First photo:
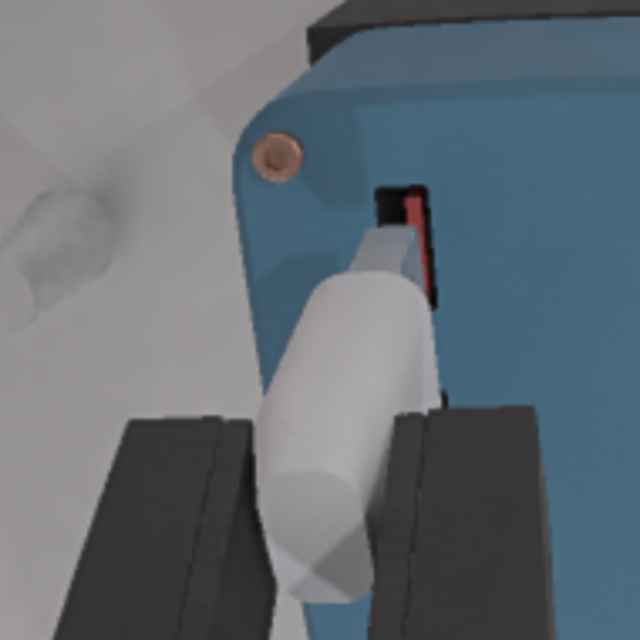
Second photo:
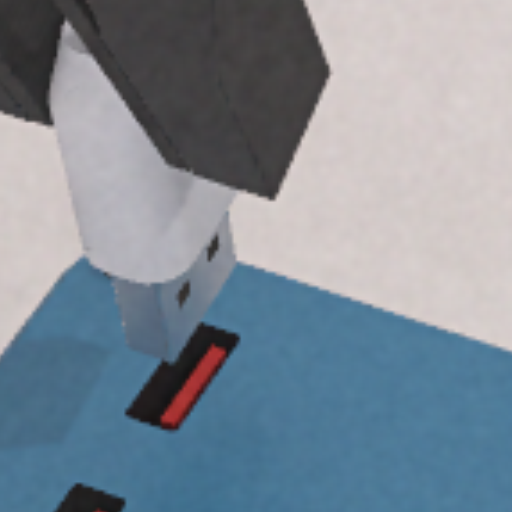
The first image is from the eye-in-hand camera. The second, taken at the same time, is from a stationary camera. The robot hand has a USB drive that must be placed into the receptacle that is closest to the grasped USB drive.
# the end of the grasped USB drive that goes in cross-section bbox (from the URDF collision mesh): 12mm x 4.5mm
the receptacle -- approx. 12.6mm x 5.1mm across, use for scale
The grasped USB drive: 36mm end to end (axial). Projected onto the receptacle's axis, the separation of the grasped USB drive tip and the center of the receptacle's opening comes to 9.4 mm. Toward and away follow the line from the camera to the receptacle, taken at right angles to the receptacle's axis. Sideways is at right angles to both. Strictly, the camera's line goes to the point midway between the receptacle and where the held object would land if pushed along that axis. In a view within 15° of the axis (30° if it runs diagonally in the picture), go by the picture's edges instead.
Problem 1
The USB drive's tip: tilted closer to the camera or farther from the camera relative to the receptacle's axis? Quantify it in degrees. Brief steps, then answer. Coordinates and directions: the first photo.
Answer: Tip at (399, 287)
30 mm back along its center line: (333, 486)
If it were straight, that would be at (325, 448)
The difference has a component of 32.1 px farther from the camera
At about 12.61 px/mm, that's 32.1 / 12.61 = 2.5 mm
Its rear end leans asin(2.5 / 30) = 5° that way, so its tip points closer to the camera
=> 5 deg closer
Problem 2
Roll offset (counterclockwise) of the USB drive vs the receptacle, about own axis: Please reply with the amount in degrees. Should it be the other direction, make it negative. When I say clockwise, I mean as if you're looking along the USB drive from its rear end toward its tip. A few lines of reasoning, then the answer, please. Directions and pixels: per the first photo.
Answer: Across its tip, its midline runs from (374, 288) to (424, 286)
Matched to the receptacle, that would run from (374, 288) to (424, 286)
So it's rolled about 0°
=> 0
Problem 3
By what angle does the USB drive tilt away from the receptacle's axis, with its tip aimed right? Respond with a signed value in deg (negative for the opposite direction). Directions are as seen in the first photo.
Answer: -3
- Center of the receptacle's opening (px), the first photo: (406, 249)
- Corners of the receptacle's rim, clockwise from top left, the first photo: (373, 187), (428, 184), (439, 310), (386, 312)
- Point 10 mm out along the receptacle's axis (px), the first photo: (387, 287)
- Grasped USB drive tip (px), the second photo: (182, 305)
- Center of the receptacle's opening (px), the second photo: (183, 375)
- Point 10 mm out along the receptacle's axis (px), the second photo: (174, 295)
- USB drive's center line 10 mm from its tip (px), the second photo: (167, 229)
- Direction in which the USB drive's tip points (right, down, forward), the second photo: [0.03, 0.56, 0.82]
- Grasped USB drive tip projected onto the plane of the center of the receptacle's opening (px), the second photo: (191, 380)
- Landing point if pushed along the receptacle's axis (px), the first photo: (416, 252)
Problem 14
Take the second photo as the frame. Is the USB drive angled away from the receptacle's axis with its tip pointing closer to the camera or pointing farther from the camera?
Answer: Farther
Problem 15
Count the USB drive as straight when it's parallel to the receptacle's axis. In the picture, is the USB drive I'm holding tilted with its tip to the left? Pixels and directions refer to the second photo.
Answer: No
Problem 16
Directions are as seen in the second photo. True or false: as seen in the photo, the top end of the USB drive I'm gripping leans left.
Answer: True
